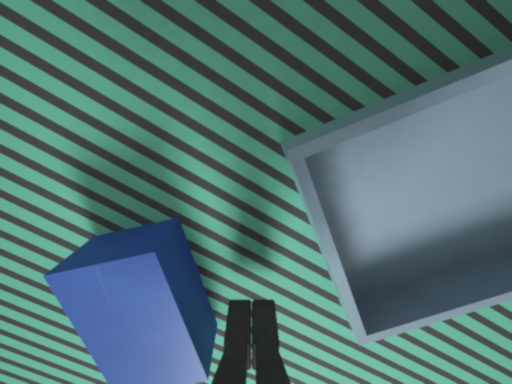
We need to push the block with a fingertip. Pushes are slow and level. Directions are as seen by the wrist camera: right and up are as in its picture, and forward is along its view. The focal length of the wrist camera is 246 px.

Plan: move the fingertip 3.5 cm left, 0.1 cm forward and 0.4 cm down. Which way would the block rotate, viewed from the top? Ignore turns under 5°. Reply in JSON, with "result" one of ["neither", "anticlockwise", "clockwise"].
{"result": "clockwise"}

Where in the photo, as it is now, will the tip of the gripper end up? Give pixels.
(168, 320)

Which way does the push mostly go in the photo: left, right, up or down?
left

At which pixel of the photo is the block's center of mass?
(148, 305)

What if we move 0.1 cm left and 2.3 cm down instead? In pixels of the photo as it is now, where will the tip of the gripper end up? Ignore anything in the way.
(248, 366)

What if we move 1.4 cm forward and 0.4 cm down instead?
(252, 305)
